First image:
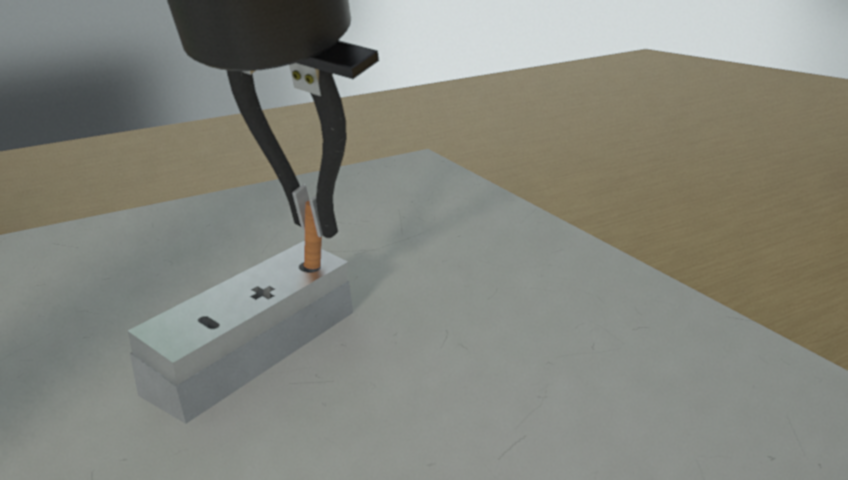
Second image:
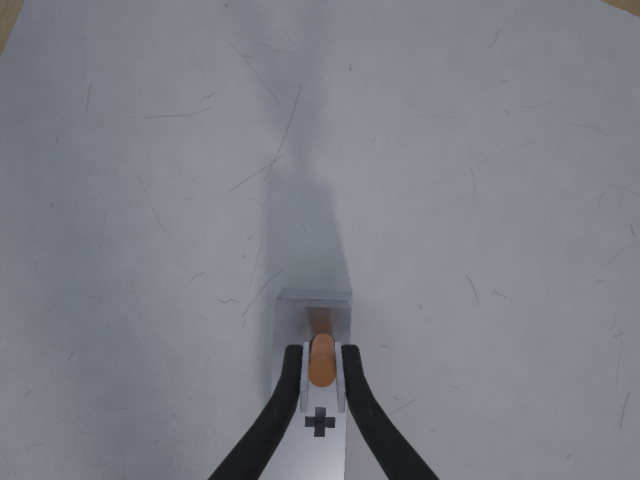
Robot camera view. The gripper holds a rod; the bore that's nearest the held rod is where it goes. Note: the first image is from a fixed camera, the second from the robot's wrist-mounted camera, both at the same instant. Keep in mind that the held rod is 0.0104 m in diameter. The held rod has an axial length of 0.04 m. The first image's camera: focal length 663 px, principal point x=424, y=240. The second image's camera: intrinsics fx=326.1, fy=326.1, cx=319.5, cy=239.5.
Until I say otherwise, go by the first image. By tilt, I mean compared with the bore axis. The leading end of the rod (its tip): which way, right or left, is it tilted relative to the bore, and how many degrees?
Left, 3°

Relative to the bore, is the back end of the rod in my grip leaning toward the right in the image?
Yes

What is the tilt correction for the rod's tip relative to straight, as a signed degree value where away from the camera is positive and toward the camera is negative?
+5°

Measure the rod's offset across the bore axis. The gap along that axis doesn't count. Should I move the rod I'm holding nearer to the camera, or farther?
I should move it nearer.

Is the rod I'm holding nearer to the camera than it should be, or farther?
It's farther than it should be.

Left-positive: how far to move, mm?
1.6 mm

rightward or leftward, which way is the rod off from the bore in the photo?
rightward
